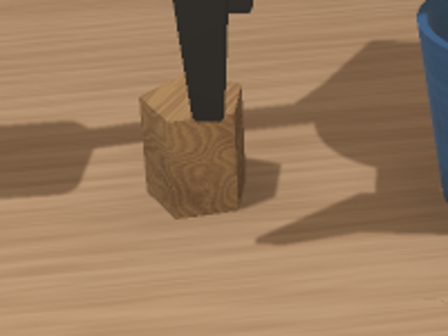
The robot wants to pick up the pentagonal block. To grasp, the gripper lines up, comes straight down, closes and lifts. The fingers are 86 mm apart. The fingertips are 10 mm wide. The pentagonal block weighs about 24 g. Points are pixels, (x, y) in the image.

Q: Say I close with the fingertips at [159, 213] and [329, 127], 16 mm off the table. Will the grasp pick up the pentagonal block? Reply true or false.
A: false
